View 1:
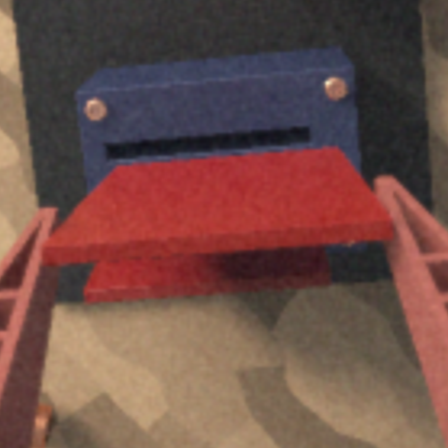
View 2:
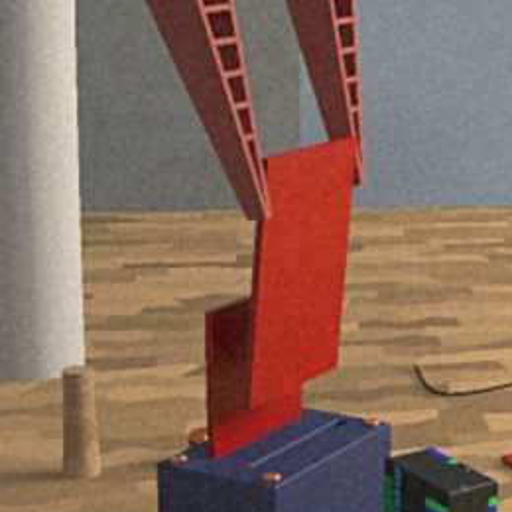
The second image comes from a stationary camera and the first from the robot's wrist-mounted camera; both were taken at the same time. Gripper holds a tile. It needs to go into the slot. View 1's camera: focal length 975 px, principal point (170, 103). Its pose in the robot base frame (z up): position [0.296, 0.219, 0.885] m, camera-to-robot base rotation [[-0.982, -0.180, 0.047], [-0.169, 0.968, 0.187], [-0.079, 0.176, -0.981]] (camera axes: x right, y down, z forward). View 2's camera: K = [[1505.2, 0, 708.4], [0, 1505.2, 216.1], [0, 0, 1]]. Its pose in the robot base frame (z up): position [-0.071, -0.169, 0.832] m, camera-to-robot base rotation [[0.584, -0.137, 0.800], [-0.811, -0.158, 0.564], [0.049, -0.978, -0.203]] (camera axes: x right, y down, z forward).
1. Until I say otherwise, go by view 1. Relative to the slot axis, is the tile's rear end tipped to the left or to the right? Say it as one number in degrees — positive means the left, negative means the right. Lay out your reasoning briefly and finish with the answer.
Tip at (227, 162)
50 mm back along its center line: (222, 195)
If it were straight, that would be at (222, 220)
The difference has a component of 0.3 px to the left
At about 4.88 px/mm, that's 0.3 / 4.88 = 0.1 mm
Its rear end leans asin(0.1 / 50) = 0° that way
Answer: 0
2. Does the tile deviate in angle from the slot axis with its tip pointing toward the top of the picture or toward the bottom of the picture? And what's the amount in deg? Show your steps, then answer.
Tip at (227, 162)
50 mm back along its center line: (222, 195)
If it were straight, that would be at (222, 220)
The difference has a component of 24.5 px toward the top of the picture
At about 4.74 px/mm, that's 24.5 / 4.74 = 5.2 mm
Its rear end leans asin(5.2 / 50) = 6° that way, so its tip points toward the bottom of the picture
Answer: 6° down
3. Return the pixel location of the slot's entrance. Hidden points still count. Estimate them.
(208, 144)
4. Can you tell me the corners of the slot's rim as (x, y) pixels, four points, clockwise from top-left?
(106, 145), (310, 128), (311, 144), (108, 161)
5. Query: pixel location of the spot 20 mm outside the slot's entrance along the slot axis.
(204, 161)
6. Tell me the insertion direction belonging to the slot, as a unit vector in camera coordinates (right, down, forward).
[0.08, -0.18, 0.98]
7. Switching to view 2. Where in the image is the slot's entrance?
(301, 442)
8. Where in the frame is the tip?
(291, 386)
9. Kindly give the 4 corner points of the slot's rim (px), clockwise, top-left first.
(250, 465), (337, 419), (347, 421), (260, 467)
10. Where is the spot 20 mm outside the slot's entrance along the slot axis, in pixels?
(300, 394)
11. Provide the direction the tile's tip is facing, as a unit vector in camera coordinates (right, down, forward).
[-0.14, 0.96, 0.24]
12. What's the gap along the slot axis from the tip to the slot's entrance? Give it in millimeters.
24.9 mm
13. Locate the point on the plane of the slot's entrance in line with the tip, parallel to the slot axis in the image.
(292, 447)
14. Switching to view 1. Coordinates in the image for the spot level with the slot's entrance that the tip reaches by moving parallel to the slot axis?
(229, 142)
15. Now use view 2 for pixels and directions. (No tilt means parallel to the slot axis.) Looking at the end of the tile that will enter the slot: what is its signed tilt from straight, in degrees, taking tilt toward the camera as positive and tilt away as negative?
-4°
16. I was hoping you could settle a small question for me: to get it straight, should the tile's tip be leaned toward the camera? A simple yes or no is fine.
Yes
